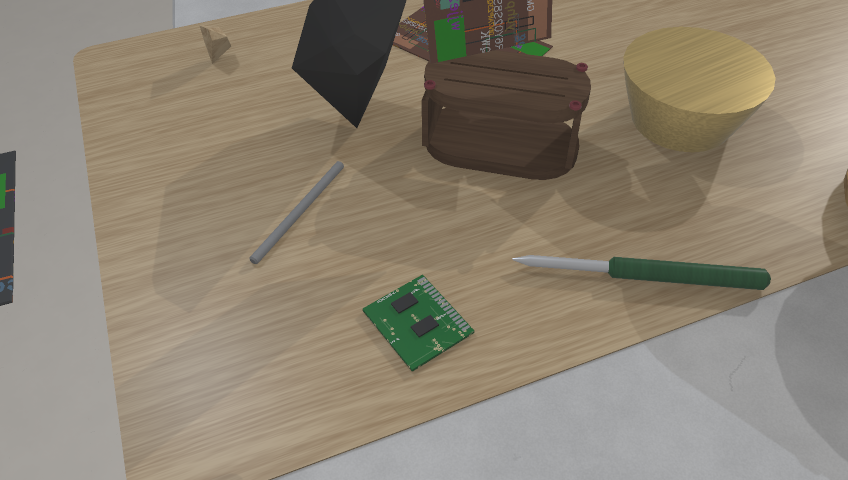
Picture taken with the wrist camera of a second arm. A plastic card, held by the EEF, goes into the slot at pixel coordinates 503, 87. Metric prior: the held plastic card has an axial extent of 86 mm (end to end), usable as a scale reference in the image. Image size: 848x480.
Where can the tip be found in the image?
(491, 50)

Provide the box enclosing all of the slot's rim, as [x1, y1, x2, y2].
[445, 78, 563, 96]

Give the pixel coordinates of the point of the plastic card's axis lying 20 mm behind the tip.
(489, 7)

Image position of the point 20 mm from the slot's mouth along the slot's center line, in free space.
(507, 49)

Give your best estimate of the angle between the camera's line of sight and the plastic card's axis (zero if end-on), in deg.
58.4°

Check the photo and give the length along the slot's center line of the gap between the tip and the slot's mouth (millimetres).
17.2 mm

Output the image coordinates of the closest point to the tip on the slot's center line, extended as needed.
(506, 54)

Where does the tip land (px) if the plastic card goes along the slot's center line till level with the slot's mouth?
(488, 83)

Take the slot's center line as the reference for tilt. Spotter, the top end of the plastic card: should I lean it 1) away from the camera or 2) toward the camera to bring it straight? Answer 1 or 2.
2

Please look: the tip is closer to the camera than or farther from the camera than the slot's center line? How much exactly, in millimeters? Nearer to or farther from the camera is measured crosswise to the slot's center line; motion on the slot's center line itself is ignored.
farther, 2.3 mm

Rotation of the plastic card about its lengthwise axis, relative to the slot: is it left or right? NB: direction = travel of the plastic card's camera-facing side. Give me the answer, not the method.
right

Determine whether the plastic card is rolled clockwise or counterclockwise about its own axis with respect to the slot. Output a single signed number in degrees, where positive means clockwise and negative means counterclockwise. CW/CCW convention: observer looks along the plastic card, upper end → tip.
-26.8

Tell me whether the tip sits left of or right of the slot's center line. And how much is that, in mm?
left, 6.7 mm

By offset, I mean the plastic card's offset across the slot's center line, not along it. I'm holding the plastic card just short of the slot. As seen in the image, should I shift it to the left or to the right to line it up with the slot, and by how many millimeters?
To the right, 6.7 mm
